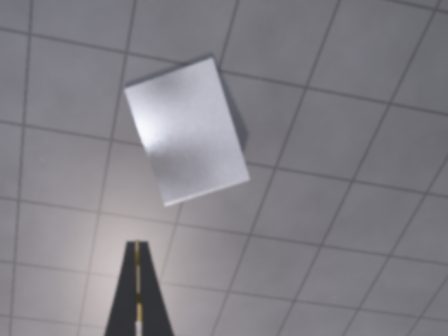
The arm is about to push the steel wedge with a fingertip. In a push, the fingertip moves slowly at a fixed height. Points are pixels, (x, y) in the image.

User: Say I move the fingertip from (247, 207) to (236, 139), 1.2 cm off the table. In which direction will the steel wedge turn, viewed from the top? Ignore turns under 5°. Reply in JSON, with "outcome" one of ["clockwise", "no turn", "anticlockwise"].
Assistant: {"outcome": "anticlockwise"}
